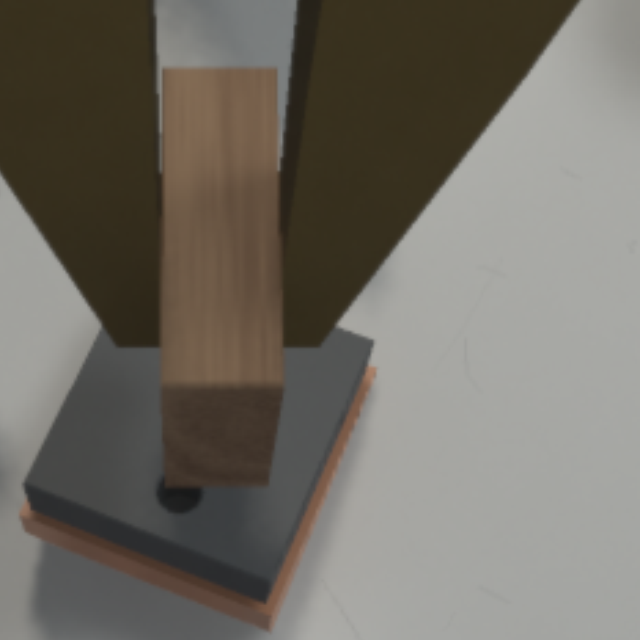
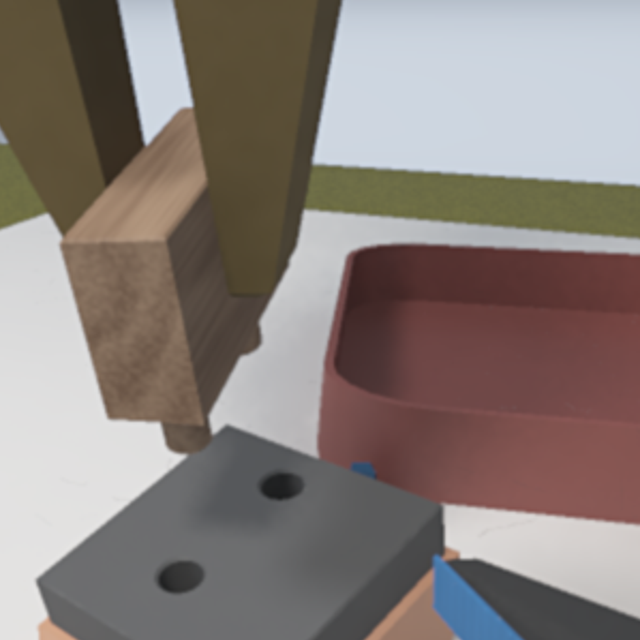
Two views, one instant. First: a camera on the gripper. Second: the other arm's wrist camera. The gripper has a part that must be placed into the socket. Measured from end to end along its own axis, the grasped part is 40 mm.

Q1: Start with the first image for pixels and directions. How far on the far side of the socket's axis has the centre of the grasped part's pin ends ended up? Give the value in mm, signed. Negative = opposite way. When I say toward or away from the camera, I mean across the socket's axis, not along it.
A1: -5
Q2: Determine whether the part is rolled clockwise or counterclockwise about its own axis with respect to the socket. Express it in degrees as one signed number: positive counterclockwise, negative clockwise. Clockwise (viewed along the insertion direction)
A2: 23
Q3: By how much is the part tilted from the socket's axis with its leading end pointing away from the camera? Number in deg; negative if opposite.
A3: 0
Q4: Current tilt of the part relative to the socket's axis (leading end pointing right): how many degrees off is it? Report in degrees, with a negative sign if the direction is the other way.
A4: 0
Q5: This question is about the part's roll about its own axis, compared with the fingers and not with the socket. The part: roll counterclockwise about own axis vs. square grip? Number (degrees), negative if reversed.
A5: 0
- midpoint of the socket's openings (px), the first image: (208, 427)
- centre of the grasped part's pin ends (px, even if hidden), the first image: (214, 380)
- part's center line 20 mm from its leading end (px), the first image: (217, 309)
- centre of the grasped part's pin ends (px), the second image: (217, 391)
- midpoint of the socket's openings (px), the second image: (233, 527)
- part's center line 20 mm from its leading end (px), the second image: (196, 286)
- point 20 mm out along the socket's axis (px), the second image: (215, 438)
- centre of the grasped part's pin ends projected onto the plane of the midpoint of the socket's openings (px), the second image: (239, 507)
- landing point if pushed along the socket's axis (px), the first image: (211, 453)
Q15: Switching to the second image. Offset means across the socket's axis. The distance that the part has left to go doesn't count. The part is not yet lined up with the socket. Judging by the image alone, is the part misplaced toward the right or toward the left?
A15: Toward the right
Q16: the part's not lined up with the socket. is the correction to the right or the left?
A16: to the left
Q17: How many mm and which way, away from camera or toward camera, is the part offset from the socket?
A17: 5 mm away from the camera.
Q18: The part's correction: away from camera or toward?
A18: Toward the camera.
